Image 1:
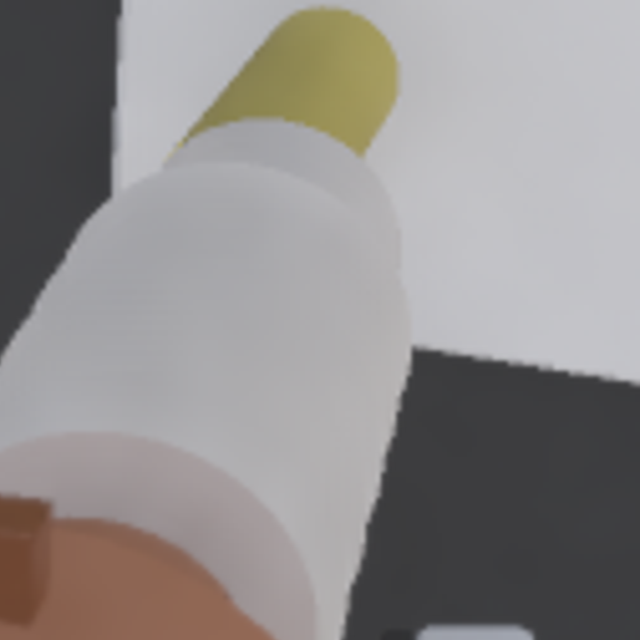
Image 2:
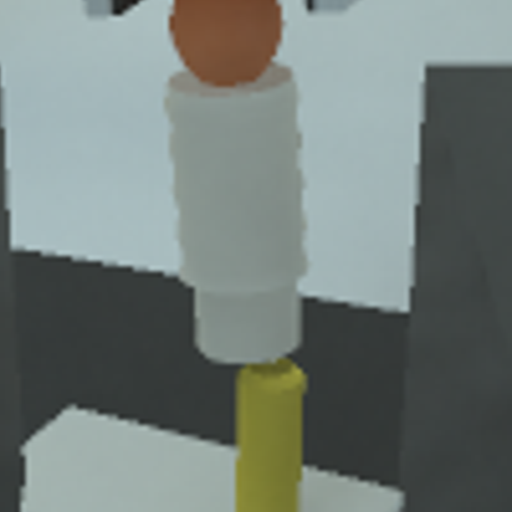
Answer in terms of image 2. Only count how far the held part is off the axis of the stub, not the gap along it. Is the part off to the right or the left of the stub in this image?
The left
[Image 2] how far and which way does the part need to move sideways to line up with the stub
3.4 mm right
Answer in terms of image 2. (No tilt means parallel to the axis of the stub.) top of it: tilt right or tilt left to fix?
right
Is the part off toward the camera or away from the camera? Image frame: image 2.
away from the camera
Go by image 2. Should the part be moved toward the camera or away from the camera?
toward the camera
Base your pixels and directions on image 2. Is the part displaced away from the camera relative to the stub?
Yes
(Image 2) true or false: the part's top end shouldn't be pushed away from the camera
true
